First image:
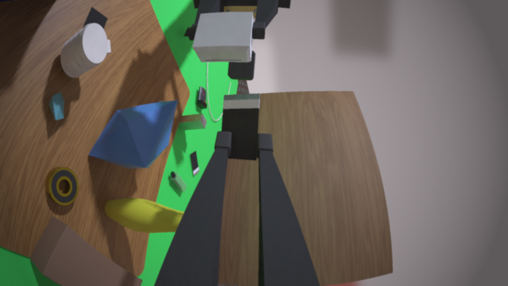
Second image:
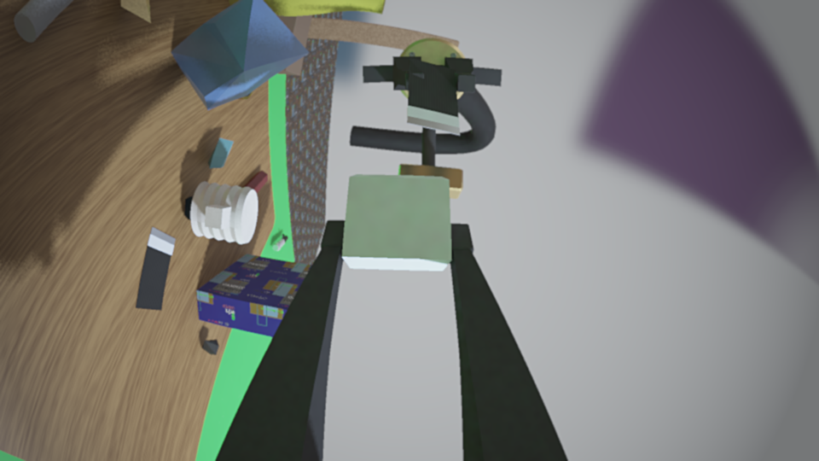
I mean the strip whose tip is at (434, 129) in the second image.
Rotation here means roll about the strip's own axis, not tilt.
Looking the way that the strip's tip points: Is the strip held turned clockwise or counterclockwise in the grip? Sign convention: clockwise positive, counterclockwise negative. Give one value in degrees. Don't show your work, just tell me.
-19.2
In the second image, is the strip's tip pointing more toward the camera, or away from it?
Toward
